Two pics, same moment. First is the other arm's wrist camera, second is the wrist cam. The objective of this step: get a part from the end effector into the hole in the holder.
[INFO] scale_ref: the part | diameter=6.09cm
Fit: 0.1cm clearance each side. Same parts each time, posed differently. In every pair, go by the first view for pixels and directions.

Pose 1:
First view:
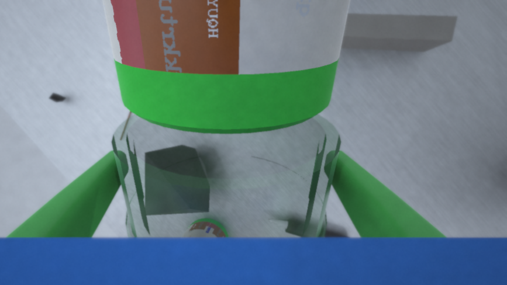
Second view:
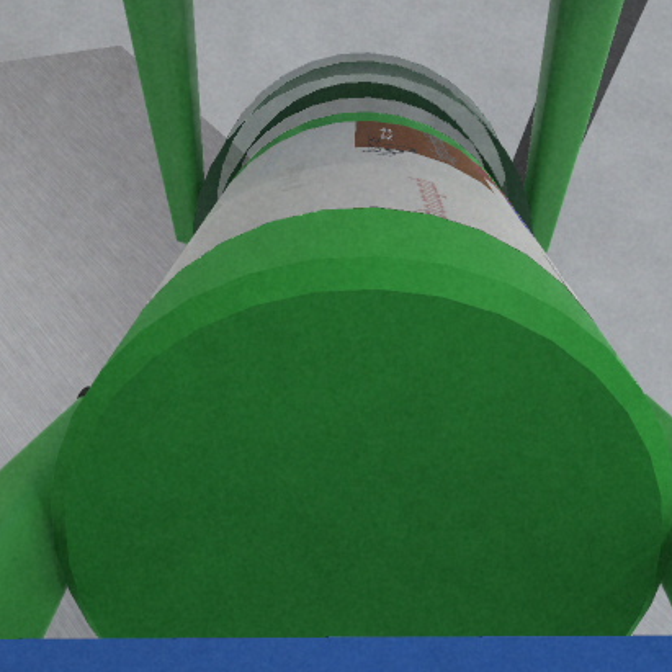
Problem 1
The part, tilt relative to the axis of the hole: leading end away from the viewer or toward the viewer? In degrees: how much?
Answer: 0°

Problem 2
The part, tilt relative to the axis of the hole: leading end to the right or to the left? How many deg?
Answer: 0°

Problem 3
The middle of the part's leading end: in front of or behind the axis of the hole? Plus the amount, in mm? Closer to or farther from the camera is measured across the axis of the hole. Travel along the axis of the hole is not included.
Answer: 0 mm
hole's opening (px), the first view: (226, 125)
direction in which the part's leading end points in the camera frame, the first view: [0.00, 0.87, 0.49]

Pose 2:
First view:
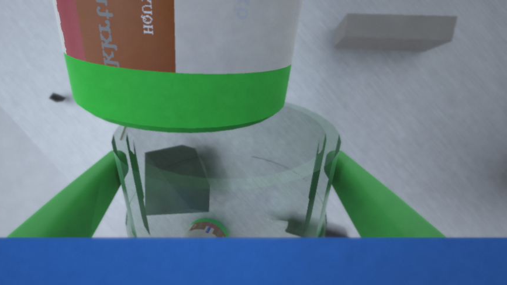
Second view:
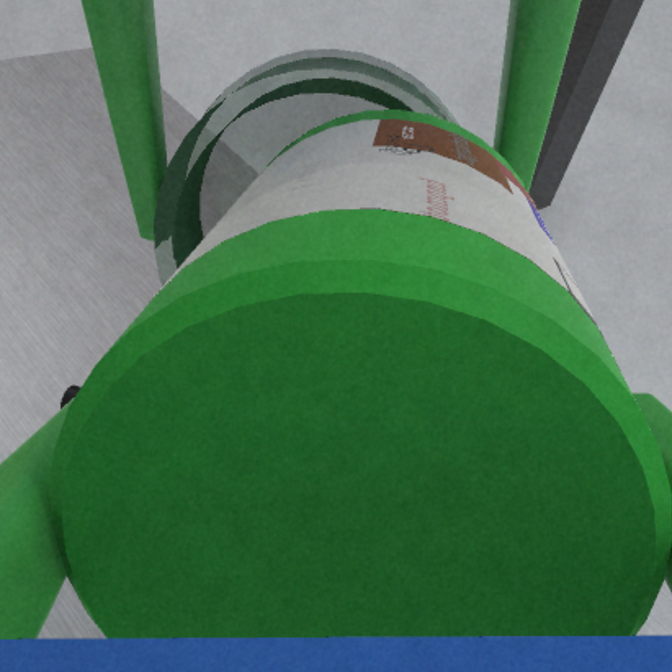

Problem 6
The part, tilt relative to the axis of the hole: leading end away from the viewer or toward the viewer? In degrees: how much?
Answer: 0°

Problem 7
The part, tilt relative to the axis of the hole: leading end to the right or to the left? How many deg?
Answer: left, 4°
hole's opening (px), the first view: (226, 125)
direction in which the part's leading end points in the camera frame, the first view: [-0.07, 0.87, 0.48]

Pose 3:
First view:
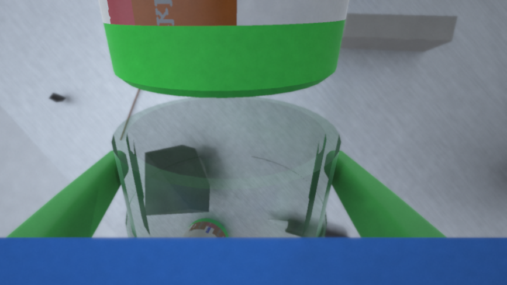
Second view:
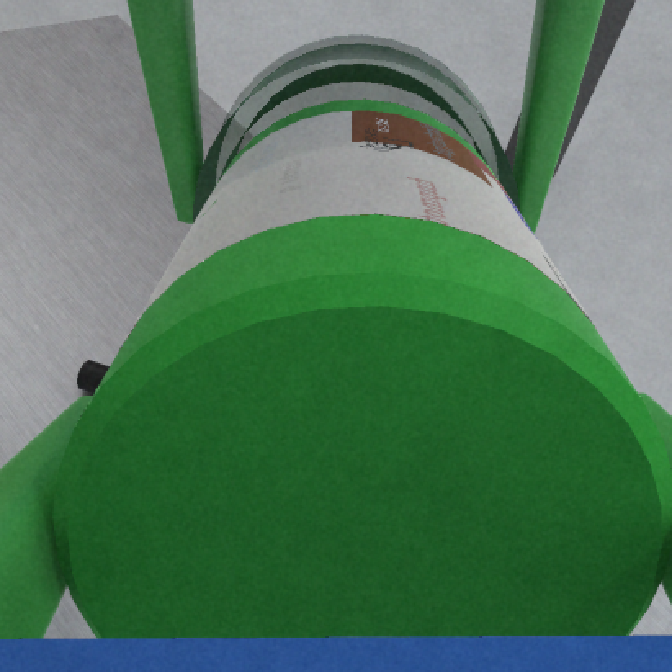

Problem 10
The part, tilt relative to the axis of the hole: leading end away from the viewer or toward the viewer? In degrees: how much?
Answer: 0°

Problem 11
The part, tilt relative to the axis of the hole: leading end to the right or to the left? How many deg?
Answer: right, 1°

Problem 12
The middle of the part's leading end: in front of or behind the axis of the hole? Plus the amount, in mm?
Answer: in front, 1 mm
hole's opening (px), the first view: (226, 125)
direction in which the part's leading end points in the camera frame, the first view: [0.01, 0.87, 0.49]

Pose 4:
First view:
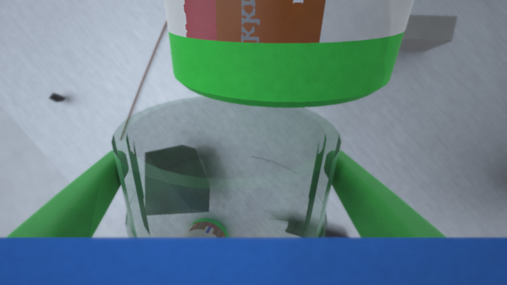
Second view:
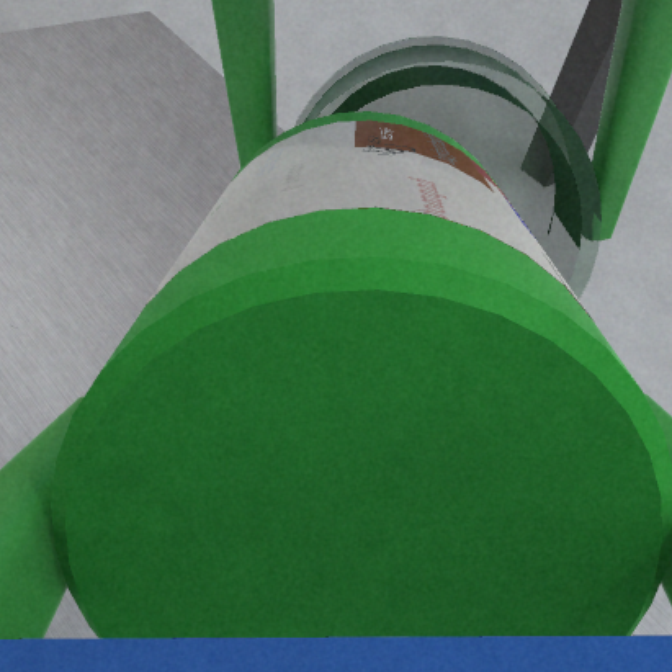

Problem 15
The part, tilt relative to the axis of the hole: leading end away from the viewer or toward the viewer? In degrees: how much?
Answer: away, 2°

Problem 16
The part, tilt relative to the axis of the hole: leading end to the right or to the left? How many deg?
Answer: right, 1°

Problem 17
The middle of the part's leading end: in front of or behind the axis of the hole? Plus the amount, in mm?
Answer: behind, 3 mm
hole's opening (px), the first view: (226, 125)
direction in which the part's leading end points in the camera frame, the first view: [0.02, 0.85, 0.52]
